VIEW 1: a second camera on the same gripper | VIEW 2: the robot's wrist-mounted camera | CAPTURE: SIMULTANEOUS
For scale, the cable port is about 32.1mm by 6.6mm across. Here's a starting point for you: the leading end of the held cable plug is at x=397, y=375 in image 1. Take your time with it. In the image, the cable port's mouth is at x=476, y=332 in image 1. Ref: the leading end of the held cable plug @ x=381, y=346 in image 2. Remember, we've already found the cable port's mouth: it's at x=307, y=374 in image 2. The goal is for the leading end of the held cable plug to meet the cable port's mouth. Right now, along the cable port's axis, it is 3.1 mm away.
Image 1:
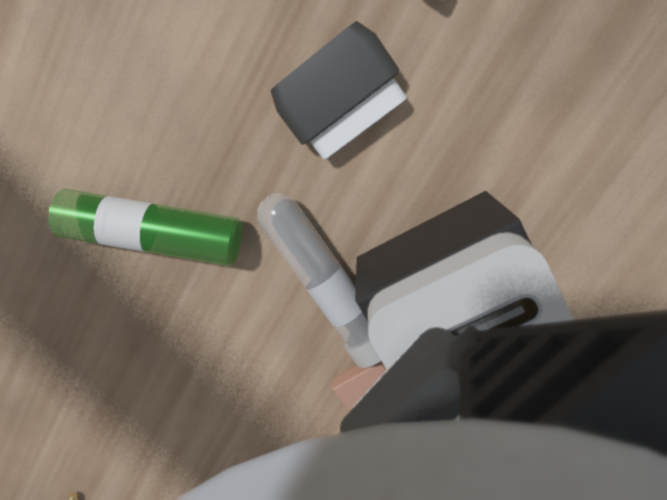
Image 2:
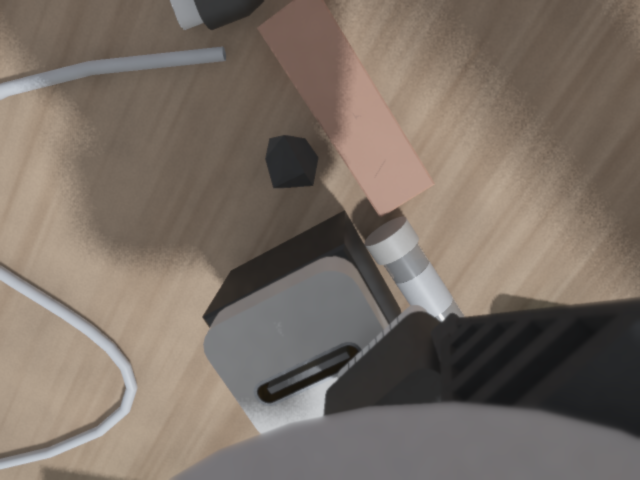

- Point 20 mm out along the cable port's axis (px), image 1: x=496, y=374
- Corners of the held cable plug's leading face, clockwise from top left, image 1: x=429, y=323, x=448, y=338, x=366, y=426, x=347, y=411
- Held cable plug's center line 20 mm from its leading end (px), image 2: x=385, y=399
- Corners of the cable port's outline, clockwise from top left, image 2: x=253, y=388, x=352, y=341, x=364, y=360, x=265, y=406
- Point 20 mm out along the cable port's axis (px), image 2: x=301, y=422
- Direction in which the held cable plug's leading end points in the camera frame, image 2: [0.07, -0.40, 0.91]
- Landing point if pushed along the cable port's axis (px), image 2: x=380, y=340
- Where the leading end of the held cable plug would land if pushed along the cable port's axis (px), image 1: x=396, y=369

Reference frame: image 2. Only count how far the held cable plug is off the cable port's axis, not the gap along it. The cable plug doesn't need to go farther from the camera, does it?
Yes, it does.

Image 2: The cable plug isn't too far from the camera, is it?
No, it isn't.

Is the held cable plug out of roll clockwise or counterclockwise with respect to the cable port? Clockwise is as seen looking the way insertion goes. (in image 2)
Counterclockwise

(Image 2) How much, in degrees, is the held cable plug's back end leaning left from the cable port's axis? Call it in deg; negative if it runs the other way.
1

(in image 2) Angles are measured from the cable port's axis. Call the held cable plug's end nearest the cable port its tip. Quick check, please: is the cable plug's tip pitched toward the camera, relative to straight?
Yes

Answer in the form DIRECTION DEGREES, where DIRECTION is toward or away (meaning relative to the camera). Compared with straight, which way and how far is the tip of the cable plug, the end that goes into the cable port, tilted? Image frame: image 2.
toward 6
